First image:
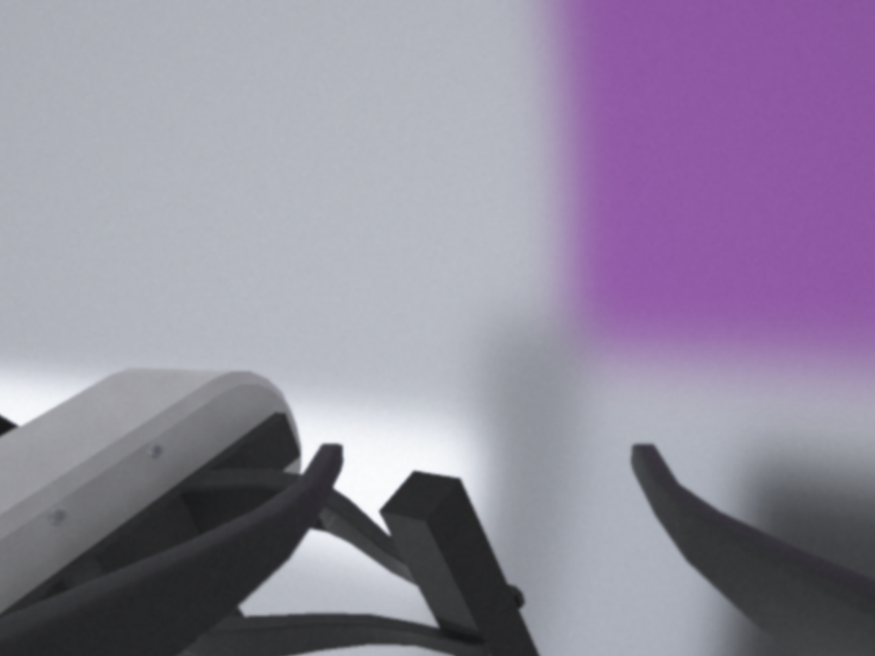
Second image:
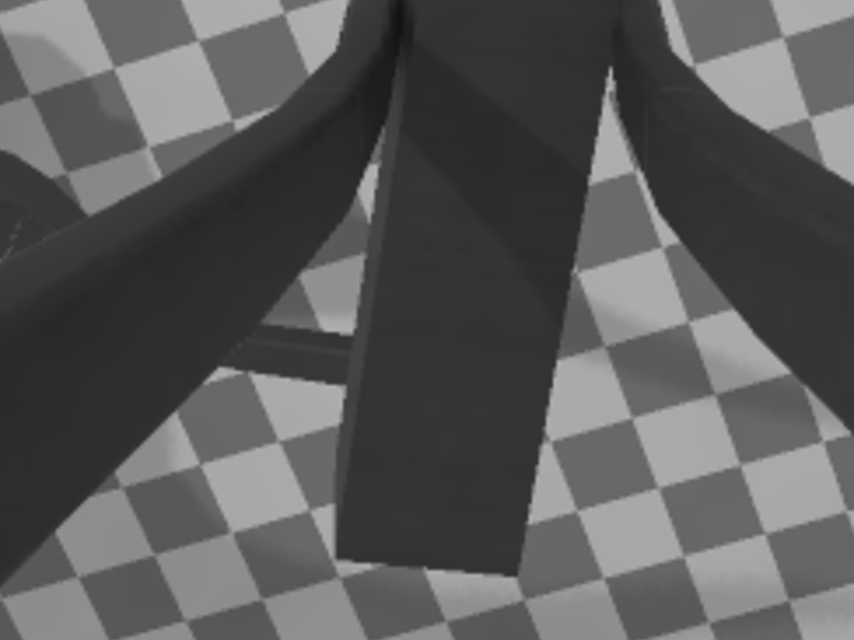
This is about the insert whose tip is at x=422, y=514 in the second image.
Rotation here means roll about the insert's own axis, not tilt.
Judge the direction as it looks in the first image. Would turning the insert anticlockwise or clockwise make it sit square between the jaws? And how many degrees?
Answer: Anticlockwise, 4.7°
